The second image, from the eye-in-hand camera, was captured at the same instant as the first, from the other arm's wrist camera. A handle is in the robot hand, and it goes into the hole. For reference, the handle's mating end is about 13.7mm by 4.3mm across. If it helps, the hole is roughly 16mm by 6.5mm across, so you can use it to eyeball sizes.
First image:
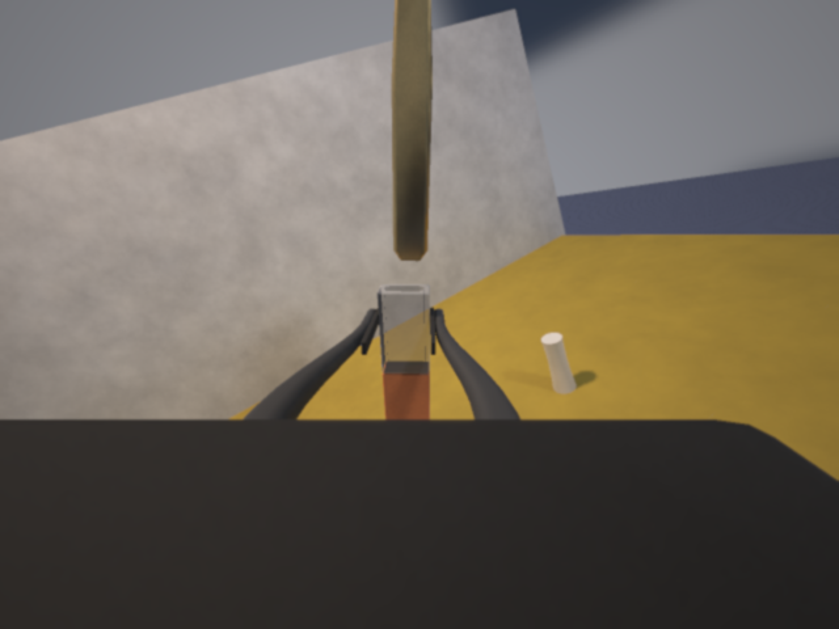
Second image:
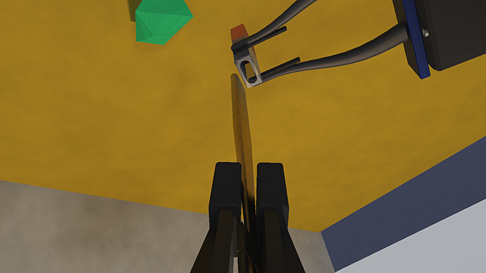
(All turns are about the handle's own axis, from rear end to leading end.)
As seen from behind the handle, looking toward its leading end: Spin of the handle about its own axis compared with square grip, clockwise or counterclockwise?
Counterclockwise
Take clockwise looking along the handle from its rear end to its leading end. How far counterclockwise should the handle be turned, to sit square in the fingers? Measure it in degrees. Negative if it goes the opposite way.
-25
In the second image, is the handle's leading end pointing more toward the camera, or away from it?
Away
